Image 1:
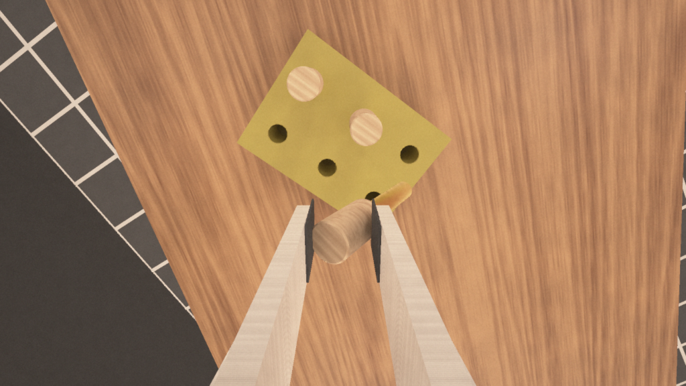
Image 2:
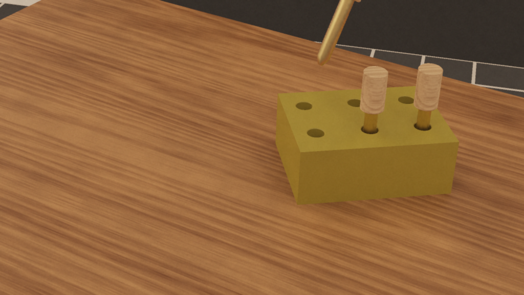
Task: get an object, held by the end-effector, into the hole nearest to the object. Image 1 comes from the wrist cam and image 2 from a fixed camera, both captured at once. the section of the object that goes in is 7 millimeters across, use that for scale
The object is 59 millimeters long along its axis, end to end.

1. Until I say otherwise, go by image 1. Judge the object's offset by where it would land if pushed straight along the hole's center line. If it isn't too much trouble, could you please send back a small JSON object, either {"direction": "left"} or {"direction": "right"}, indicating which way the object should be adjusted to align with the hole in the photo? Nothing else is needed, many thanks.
{"direction": "right"}

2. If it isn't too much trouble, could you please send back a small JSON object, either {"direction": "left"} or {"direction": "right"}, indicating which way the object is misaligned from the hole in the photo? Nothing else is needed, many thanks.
{"direction": "left"}

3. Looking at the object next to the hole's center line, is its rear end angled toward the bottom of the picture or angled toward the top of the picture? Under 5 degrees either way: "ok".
ok

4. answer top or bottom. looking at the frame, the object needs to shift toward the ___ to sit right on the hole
top

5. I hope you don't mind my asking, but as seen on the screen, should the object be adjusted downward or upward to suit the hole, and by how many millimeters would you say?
Upward, 6.0 mm

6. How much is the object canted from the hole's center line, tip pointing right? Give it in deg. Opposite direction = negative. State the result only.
31

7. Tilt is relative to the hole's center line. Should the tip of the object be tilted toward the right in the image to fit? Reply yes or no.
no
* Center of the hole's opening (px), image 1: (409, 154)
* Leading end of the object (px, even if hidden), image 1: (407, 187)
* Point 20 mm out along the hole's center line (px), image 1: (417, 164)
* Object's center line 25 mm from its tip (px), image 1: (381, 206)
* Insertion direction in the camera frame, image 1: [0.00, -0.31, 0.95]
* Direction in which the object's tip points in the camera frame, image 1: [0.51, -0.27, 0.81]
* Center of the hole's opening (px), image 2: (315, 132)
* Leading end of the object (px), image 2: (319, 65)
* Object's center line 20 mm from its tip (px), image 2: (335, 28)
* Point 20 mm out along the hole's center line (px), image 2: (318, 98)
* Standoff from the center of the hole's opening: 34.7 mm
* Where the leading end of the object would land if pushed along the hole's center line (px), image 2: (315, 124)
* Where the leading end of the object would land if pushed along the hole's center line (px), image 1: (395, 166)
